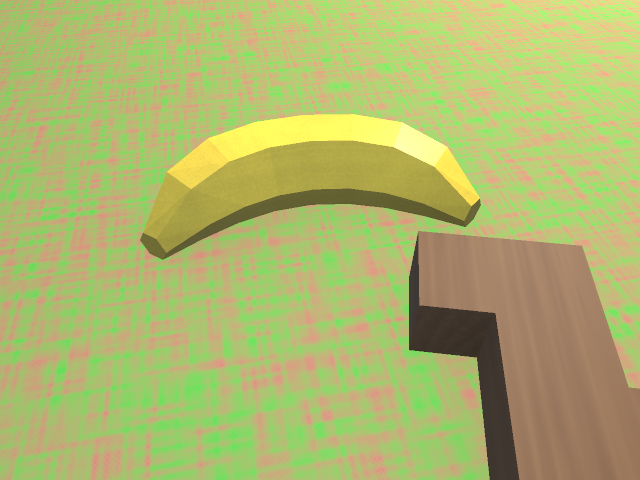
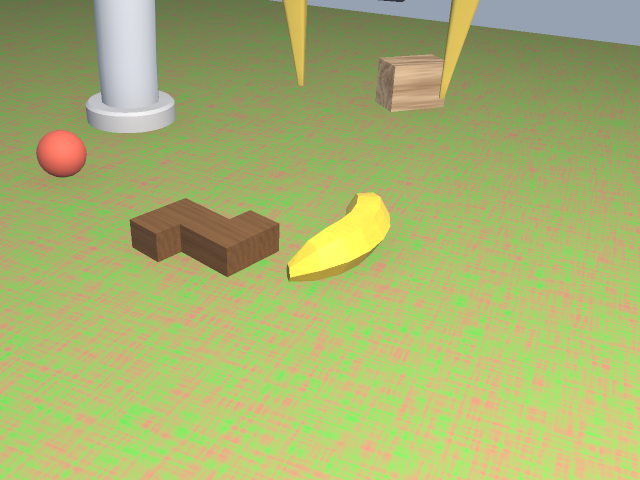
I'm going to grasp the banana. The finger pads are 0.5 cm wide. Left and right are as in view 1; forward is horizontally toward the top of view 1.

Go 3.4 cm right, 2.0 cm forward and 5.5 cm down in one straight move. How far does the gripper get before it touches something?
All the way
